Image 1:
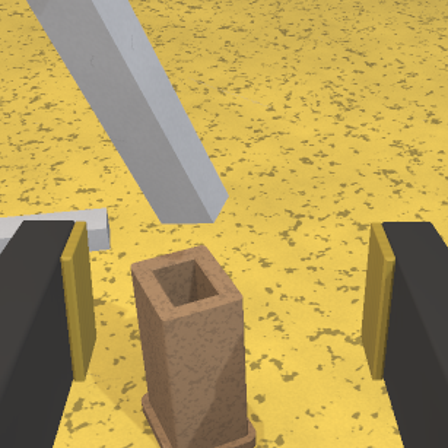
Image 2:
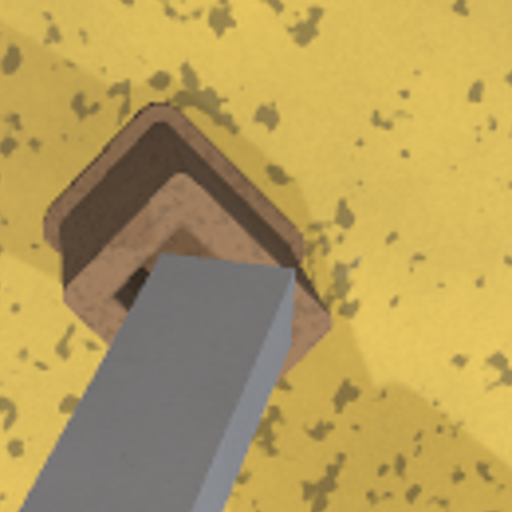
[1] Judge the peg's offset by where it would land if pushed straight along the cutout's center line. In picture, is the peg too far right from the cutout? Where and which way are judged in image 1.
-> Yes

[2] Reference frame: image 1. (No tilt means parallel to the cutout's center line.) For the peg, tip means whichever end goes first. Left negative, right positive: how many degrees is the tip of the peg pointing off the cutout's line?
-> 21°

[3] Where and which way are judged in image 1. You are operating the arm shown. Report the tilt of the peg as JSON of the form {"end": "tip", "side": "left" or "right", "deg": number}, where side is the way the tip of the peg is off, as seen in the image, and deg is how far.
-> {"end": "tip", "side": "right", "deg": 21}

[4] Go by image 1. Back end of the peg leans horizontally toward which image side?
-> Left

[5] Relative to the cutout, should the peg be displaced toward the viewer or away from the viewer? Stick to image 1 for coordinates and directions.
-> Toward the viewer

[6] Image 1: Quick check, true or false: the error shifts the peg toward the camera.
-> False

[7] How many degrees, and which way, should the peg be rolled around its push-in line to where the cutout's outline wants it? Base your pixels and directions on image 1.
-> 42° clockwise.

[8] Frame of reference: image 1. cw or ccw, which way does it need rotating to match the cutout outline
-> cw

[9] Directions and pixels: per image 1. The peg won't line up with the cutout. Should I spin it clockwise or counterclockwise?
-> Spin it 42° clockwise.

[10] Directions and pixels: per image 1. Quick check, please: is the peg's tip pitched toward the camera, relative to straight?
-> No

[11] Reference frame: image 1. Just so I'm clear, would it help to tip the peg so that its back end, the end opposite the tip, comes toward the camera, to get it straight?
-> No

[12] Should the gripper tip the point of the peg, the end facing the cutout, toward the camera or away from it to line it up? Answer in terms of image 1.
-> Toward the camera
